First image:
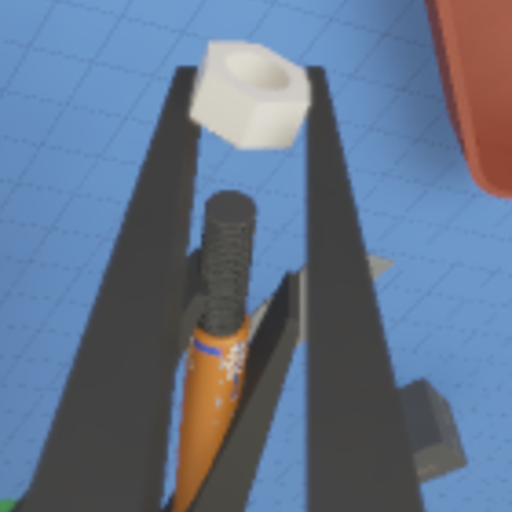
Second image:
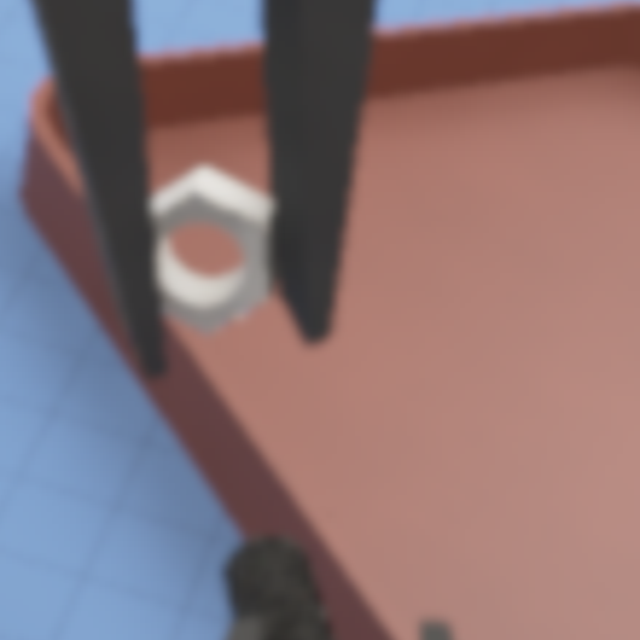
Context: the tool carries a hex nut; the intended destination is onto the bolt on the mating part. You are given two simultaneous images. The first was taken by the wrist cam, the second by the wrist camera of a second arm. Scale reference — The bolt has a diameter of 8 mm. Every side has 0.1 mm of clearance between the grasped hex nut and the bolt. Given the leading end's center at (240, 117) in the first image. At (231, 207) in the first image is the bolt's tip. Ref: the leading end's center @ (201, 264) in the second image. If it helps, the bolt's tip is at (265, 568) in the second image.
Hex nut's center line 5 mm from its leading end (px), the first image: (253, 83)
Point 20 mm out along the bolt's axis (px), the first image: (242, 98)
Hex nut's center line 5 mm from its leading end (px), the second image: (207, 246)
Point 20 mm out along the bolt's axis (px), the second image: (229, 439)
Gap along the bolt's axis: 28.5 mm
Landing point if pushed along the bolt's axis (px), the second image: (251, 432)
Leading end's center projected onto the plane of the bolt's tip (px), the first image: (223, 283)

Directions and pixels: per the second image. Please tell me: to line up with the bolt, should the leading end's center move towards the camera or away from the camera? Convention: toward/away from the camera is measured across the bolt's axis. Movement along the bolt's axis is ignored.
Away

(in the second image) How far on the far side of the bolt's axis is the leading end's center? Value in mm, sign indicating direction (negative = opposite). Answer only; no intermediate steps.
-14.4

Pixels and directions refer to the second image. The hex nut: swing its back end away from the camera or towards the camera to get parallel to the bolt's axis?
Towards

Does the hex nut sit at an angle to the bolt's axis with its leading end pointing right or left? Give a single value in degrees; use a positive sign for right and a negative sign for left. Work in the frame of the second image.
-12.1
